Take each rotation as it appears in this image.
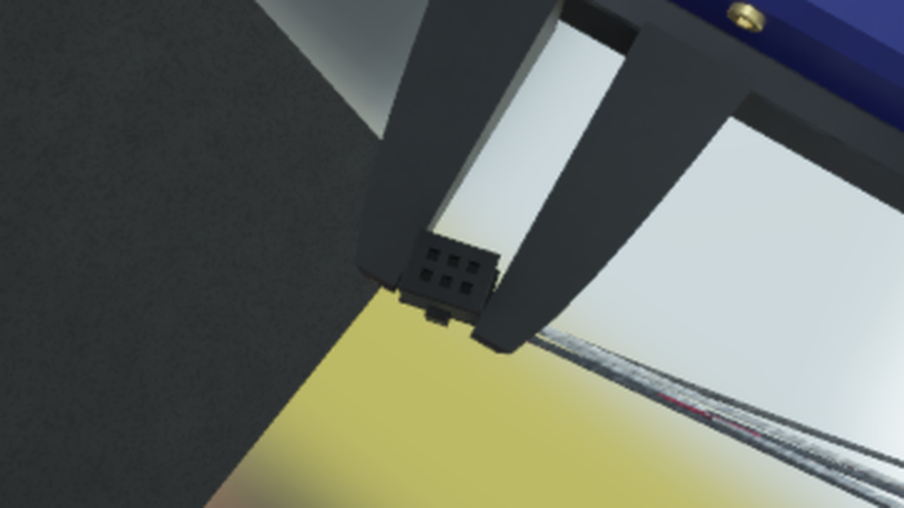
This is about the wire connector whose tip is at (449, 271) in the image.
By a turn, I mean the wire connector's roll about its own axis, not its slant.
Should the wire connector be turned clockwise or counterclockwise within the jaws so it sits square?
Clockwise
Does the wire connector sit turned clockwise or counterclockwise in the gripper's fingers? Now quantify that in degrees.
11° counterclockwise
